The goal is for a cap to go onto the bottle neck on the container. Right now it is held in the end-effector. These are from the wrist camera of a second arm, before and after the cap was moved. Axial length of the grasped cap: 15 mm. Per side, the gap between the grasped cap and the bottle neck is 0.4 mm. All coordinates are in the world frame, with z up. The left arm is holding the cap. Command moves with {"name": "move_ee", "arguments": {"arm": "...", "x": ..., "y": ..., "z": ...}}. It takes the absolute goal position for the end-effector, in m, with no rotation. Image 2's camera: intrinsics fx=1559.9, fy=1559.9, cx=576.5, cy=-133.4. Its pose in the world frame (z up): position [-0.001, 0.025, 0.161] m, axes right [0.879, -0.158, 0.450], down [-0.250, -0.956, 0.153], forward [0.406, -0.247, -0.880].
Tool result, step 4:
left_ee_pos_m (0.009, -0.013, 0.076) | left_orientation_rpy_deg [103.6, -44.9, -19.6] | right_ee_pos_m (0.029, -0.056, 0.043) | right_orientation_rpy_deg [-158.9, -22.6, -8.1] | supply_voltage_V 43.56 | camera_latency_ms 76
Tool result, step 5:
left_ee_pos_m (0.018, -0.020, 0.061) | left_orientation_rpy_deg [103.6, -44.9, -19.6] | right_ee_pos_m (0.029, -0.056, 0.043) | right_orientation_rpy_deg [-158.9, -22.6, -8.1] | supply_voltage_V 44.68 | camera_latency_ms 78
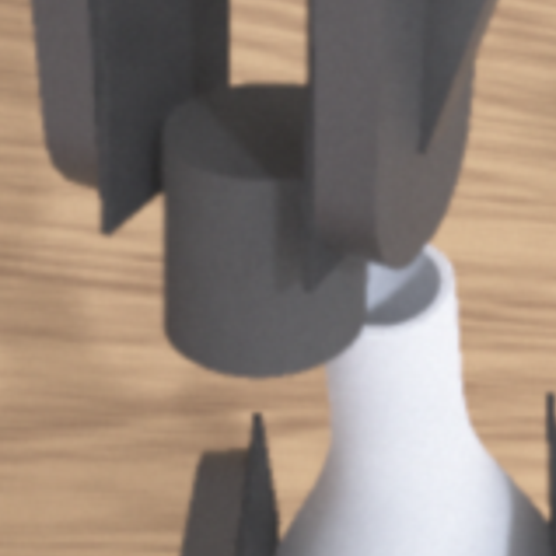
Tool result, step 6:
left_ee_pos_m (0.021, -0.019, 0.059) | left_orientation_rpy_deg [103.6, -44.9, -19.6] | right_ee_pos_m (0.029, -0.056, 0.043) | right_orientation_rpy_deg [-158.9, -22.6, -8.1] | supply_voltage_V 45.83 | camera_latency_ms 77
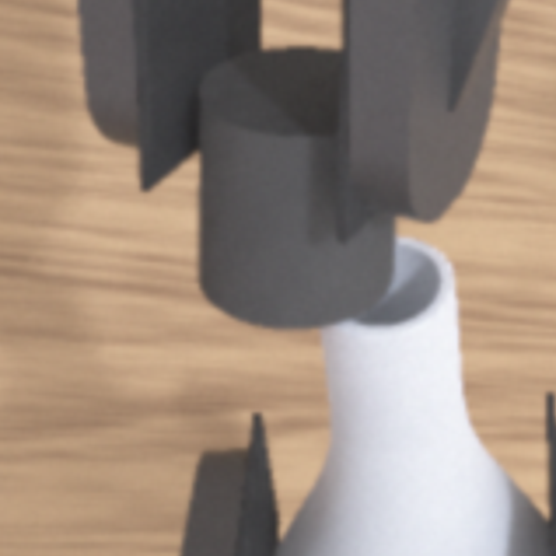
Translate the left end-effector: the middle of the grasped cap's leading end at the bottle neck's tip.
{"name": "move_ee", "arguments": {"arm": "left", "x": 0.027, "y": -0.021, "z": 0.061}}
